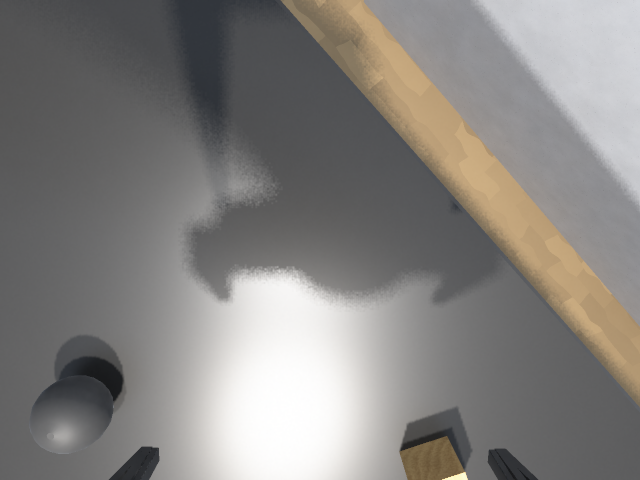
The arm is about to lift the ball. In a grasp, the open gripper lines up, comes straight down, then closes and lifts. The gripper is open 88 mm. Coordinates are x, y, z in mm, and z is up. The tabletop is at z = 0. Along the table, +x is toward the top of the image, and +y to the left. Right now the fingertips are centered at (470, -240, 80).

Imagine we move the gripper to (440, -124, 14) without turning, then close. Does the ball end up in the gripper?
Yes.

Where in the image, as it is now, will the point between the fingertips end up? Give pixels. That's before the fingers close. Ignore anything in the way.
(52, 415)

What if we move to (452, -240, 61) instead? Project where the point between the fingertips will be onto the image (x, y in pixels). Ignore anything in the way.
(323, 462)

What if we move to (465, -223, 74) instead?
(263, 455)

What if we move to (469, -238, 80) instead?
(315, 456)

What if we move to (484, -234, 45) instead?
(304, 348)
